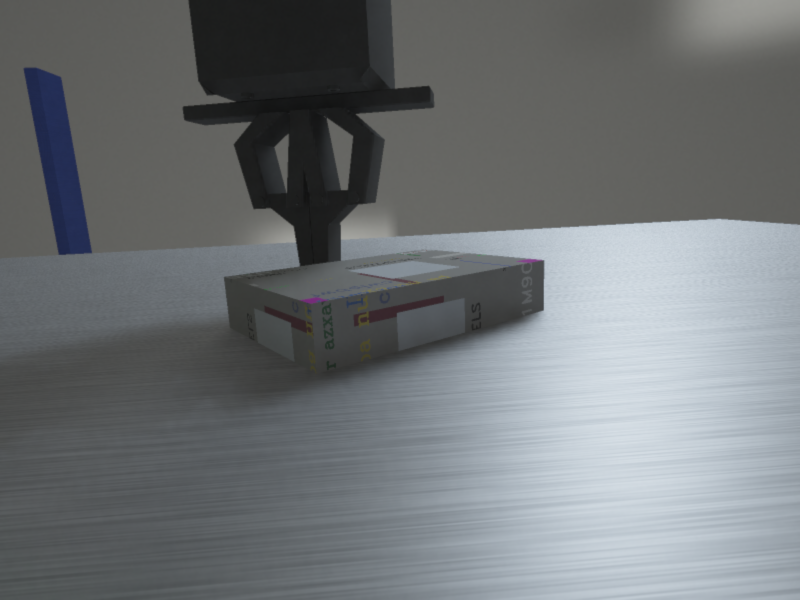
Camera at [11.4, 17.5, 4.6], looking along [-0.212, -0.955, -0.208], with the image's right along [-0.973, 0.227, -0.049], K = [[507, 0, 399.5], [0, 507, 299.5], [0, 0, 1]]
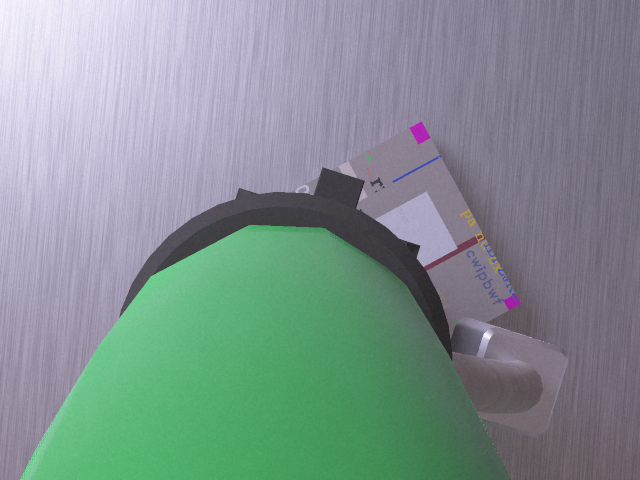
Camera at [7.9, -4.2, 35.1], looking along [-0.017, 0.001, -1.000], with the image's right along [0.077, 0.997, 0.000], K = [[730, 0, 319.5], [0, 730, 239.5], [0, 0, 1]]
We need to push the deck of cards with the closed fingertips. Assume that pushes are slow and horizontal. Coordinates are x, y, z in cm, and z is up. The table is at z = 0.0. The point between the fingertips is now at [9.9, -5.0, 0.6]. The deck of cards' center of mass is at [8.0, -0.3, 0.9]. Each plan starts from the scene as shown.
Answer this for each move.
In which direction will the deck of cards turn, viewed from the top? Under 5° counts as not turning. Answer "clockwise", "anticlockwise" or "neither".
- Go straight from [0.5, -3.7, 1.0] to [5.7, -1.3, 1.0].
neither
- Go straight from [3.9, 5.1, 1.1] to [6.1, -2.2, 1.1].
anticlockwise
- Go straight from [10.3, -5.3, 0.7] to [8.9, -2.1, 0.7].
neither
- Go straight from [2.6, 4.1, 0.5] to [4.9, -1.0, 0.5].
anticlockwise
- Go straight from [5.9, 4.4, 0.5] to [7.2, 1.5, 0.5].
neither
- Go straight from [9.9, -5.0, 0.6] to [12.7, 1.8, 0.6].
anticlockwise
